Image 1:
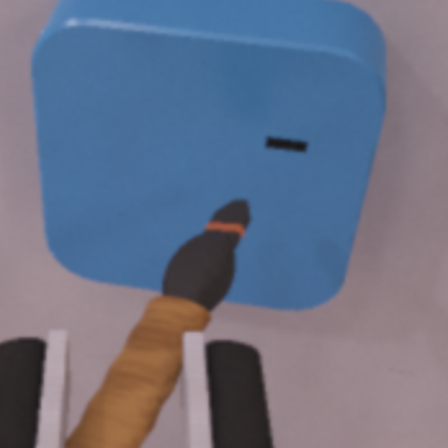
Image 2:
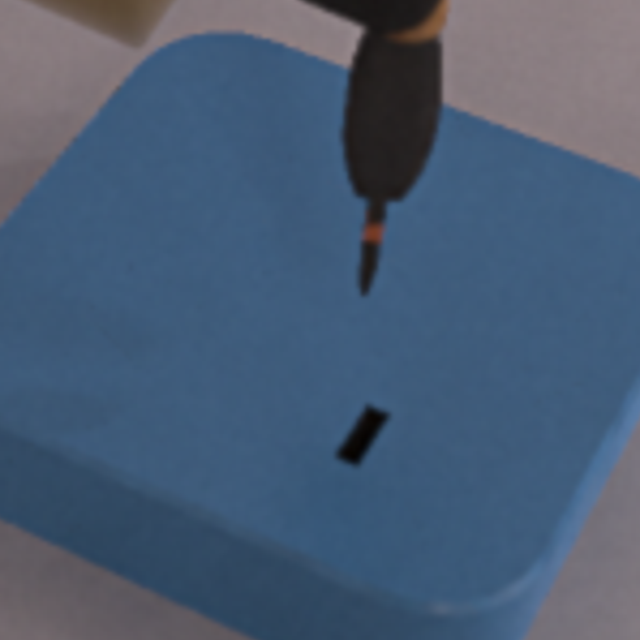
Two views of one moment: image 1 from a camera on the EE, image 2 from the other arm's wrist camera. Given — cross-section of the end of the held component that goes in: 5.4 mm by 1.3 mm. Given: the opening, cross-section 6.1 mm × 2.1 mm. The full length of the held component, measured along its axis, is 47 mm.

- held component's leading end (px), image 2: (364,288)
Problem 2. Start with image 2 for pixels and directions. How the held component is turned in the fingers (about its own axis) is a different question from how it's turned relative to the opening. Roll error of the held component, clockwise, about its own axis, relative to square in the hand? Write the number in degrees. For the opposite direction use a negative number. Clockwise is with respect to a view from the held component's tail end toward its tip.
-23
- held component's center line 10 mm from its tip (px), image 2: (382,167)
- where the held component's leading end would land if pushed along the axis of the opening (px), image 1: (248,159)
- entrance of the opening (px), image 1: (286,144)
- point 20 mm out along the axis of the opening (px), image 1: (275,236)
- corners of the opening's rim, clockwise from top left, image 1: (266,136), (308,141), (306,152), (265,147)
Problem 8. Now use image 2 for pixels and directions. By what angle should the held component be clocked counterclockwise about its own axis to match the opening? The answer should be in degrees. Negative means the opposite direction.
-21
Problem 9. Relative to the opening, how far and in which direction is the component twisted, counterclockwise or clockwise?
It's twisted 21° counterclockwise.
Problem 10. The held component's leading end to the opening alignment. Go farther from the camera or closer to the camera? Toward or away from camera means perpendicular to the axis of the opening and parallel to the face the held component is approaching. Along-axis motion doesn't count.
closer
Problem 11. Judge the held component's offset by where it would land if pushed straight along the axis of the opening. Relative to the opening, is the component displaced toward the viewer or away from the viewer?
Away from the viewer
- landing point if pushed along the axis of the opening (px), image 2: (349,372)
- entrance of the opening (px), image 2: (362,435)
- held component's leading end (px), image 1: (241,201)
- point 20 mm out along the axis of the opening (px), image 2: (396,253)
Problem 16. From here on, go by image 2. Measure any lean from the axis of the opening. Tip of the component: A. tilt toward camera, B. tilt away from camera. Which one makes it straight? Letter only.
B
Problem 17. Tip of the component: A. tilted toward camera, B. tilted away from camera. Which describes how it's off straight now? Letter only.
A
